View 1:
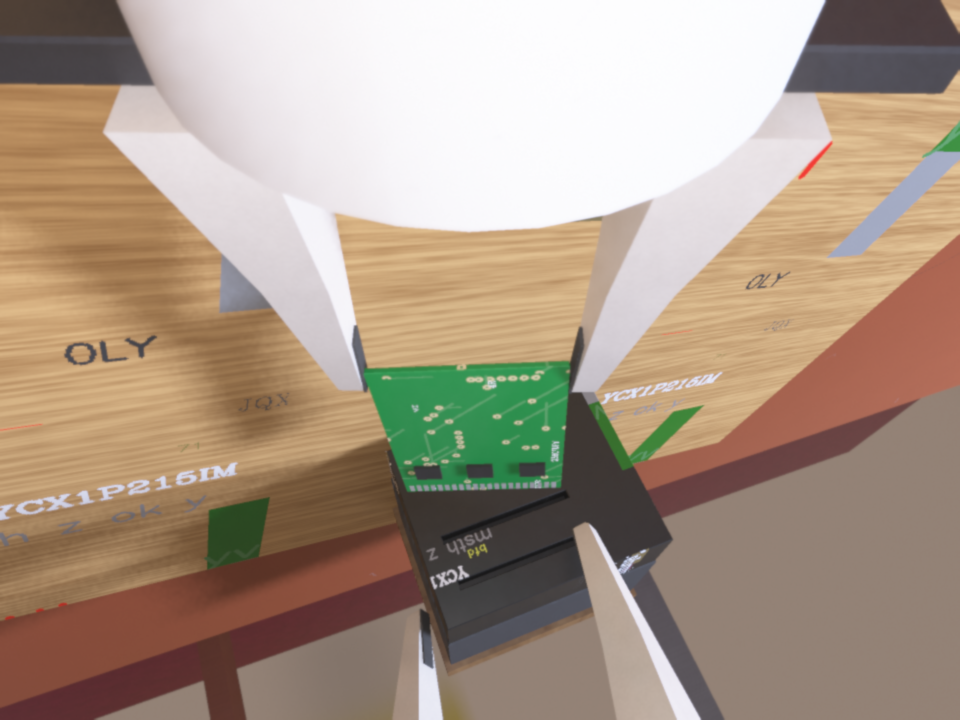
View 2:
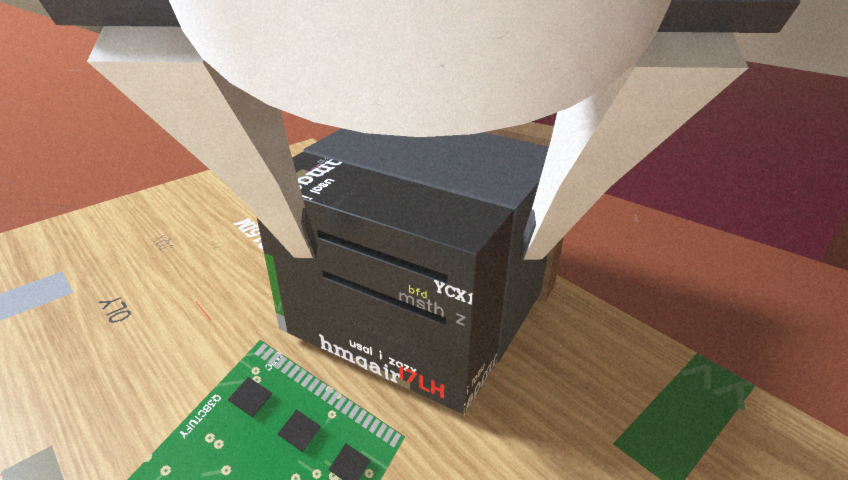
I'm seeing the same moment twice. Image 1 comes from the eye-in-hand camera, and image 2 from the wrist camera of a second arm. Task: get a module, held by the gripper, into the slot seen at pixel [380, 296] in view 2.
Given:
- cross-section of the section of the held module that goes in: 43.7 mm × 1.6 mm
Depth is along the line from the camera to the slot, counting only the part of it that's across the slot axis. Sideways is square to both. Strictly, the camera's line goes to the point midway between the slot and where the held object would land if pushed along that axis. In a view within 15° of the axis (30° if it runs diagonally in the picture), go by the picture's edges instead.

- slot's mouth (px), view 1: (506, 516)
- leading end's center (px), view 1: (483, 487)
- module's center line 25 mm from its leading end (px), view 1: (477, 447)
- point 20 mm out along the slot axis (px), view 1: (509, 495)
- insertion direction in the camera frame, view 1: [-0.01, 0.51, 0.86]
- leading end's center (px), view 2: (331, 388)
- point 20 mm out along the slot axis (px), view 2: (340, 336)
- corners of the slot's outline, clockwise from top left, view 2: (321, 270), (445, 318), (445, 325), (322, 277)
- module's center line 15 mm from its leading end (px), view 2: (294, 437)
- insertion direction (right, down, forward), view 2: [0.50, -0.48, 0.72]
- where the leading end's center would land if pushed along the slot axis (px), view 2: (405, 306)
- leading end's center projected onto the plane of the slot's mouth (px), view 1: (481, 525)
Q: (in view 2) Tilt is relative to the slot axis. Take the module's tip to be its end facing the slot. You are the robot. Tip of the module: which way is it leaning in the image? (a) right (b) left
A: b
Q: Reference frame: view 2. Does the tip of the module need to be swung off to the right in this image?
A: Yes.
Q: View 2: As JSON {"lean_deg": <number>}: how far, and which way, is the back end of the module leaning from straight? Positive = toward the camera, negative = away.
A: {"lean_deg": -2}
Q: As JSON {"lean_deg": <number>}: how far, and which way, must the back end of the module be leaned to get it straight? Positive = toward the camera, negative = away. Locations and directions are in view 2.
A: {"lean_deg": 2}
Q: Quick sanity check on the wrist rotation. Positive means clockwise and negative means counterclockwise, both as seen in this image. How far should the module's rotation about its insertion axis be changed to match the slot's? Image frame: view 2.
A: -21°
